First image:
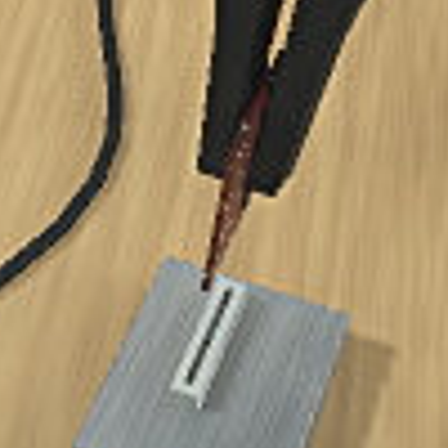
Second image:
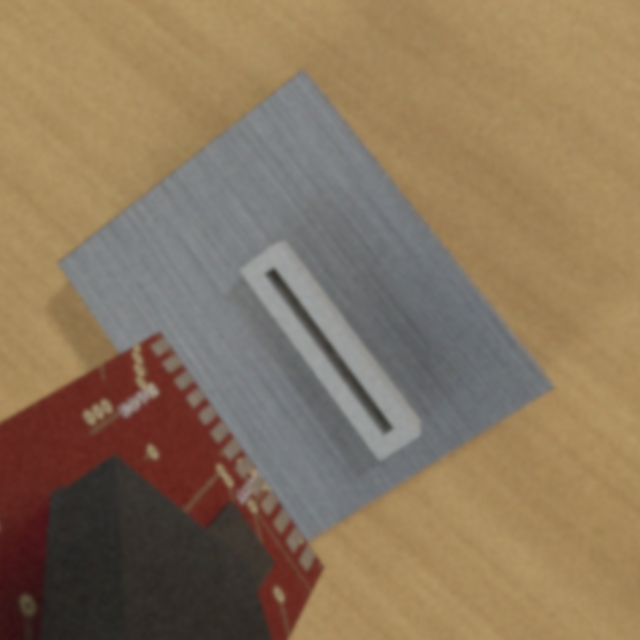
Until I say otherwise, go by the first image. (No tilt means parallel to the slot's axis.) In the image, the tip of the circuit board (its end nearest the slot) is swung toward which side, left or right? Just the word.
left

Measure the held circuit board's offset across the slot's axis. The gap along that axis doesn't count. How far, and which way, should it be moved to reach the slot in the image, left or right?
5.2 mm left

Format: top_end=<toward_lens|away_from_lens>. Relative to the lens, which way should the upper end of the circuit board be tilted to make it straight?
top_end=away_from_lens

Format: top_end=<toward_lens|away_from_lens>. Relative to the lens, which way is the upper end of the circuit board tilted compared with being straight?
top_end=toward_lens

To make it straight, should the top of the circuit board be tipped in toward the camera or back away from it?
It should be tipped 3.6 degrees back away from the camera.

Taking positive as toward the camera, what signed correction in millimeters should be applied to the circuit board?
-2.7 mm

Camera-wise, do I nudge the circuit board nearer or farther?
farther

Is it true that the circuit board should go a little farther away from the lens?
Yes
